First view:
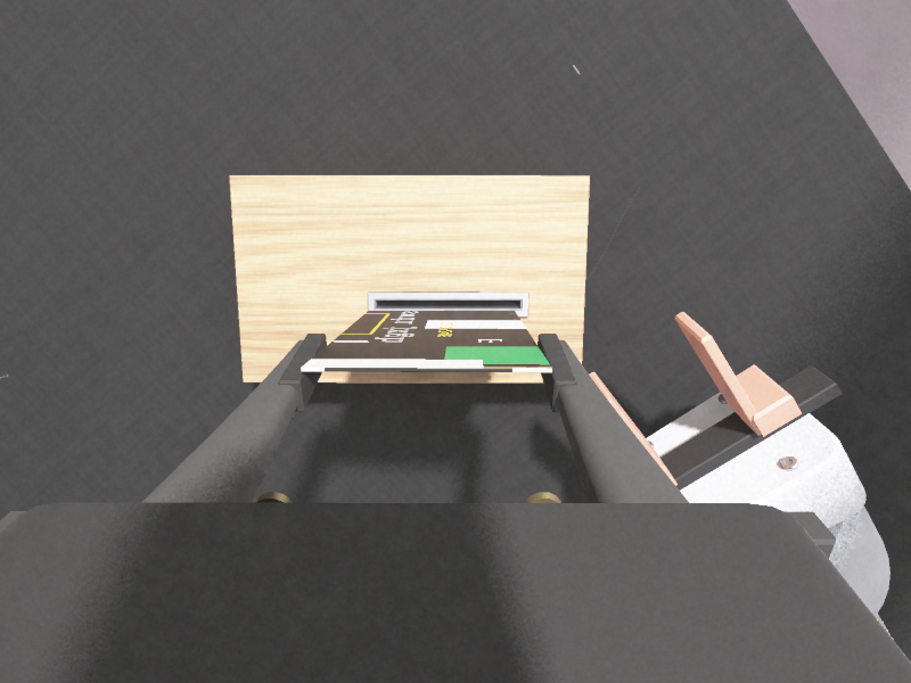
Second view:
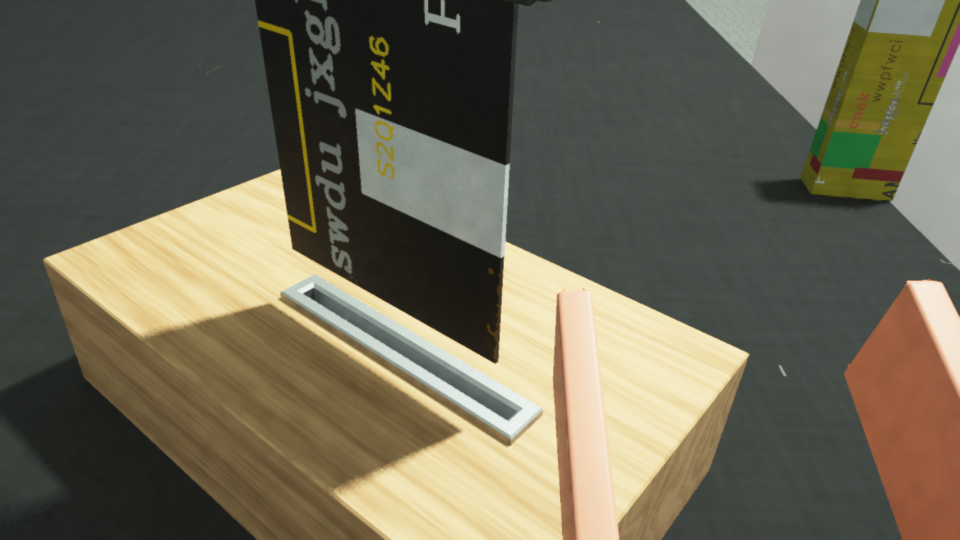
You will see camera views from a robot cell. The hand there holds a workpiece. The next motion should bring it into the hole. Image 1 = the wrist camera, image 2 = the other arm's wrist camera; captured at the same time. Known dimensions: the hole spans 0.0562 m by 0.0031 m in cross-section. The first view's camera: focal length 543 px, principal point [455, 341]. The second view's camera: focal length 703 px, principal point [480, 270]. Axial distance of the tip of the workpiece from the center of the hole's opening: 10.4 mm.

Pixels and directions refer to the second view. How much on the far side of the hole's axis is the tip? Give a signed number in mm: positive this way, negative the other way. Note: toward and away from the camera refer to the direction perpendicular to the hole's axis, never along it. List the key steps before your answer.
Tip at [385, 300], hole at [399, 344]
Gap along the axis ≈ 10.4 mm
Pushed straight in, it lands at [386, 343]
Its miss has a component of 1.5 px further from the camera
Scale that way ≈ 3.25 px/mm
Offset = 1.5 / 3.25 = 0.5 mm
Final answer: 0.5
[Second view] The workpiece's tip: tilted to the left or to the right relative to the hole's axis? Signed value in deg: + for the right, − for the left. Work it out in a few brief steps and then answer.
Tip at [385, 300]
50 mm back along its center line: [368, 34]
If it were straight, that would be at [377, 33]
The difference has a component of 9.3 px to the left
At about 6.74 px/mm, that's 9.3 / 6.74 = 1.4 mm
Its rear end leans asin(1.4 / 50) = 2° that way, so its tip points to the right
Final answer: 2
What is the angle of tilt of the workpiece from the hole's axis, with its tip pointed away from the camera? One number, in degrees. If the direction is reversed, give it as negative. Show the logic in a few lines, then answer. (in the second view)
If it were straight, the workpiece would be seen about 54° from end-on
It's seen about 53° from end-on
Its rear end leans 54 - 53 = 1° nearer to the camera, so its tip points further from the camera
Final answer: 1
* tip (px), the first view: [441, 311]
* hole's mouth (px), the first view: [448, 304]
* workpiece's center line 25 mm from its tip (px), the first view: [438, 323]
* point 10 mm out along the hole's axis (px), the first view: [447, 307]
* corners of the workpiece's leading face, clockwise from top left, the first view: [372, 310], [511, 310], [511, 313], [372, 312]
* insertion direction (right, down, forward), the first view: [0.00, -0.17, 0.99]
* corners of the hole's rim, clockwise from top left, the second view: [301, 290], [313, 284], [518, 408], [507, 417]
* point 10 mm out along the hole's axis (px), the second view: [399, 303]
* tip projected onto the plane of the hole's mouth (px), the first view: [442, 308]
